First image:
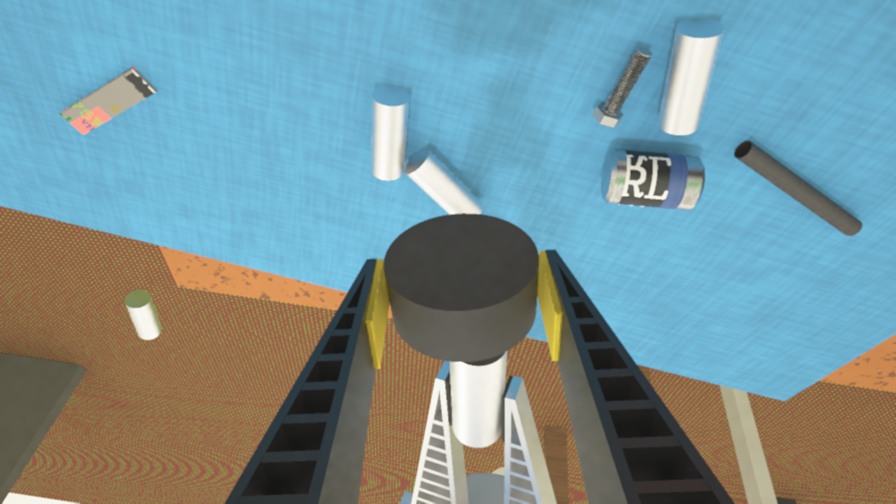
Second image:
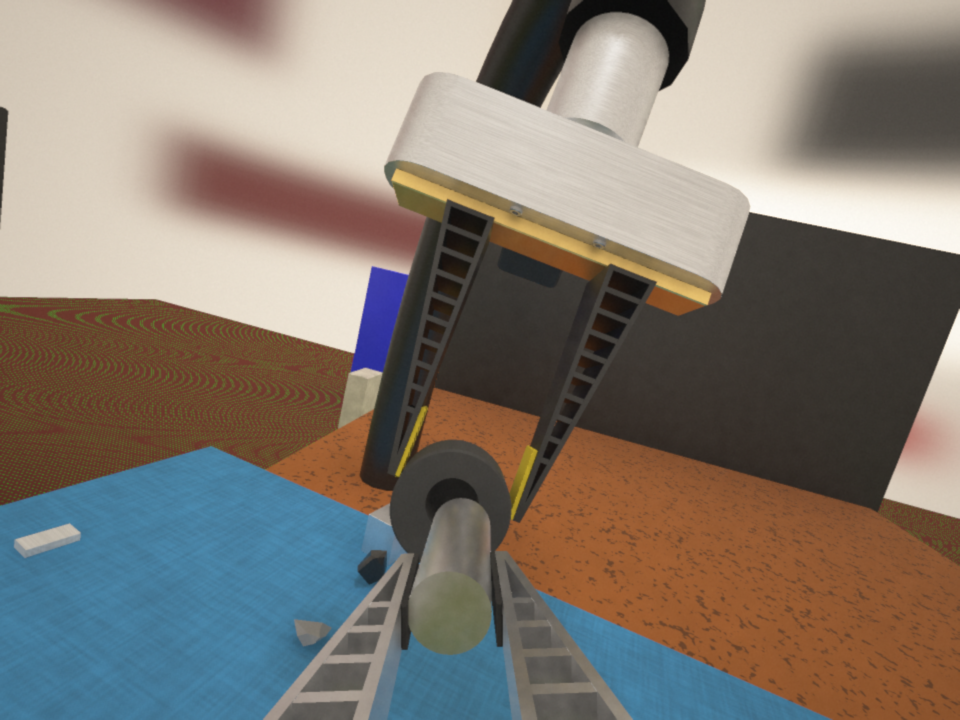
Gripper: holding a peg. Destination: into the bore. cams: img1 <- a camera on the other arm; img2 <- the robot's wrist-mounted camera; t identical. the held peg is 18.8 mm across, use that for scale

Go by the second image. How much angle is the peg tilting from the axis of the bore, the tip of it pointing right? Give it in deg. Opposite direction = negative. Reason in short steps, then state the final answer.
Tip at x=461, y=526
30 mm back along its center line: x=454, y=572
If it were straight, that would be at x=460, y=569
The difference has a component of 5.3 px left
At about 3.84 px/mm, that's 5.3 / 3.84 = 1.4 mm
Its tail end leans asin(1.4 / 30) = 3° that way, so its tip points right
So: 3

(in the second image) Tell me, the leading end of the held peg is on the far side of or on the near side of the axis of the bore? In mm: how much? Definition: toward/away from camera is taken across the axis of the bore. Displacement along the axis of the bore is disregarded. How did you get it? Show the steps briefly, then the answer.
The second image: tip at x=461, y=526, bore at x=452, y=504
The first image: tip at x=478, y=342, bore at x=463, y=313
Let g be the gap along the axis, d the offset away from the second image's camera, and s the offset to the right in the second image
s ≈ 3.6 mm
In the second image it looks 6.5 mm out along the axis: 0.31 g + 0.95 d - 0.03 s = 6.5
In the first image it looks 9.5 mm out along the axis: 0.71 g - 0.66 d + 0.23 s = 9.5
Solving: g = 14.3 mm, d = 2.3 mm
So: 2.3 mm to the far side

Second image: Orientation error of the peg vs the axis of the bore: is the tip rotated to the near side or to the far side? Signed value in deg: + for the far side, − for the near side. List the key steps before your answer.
If it were straight, the peg would be seen about 20° from end-on
It's seen about 22° from end-on
Its tail end leans 22 - 20 = 2° to the far side, so its tip points to the near side
So: -2
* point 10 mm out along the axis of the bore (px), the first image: x=464, y=336
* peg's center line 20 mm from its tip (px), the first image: x=477, y=380
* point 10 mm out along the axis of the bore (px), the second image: x=451, y=514
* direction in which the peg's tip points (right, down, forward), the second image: [0.02, -0.03, 1.00]
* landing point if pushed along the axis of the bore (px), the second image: x=461, y=511
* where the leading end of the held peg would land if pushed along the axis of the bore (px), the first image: x=476, y=310

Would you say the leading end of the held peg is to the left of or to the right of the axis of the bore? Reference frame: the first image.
right

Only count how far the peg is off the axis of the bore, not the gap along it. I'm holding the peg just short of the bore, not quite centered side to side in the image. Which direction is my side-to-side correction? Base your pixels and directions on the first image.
Leftward.
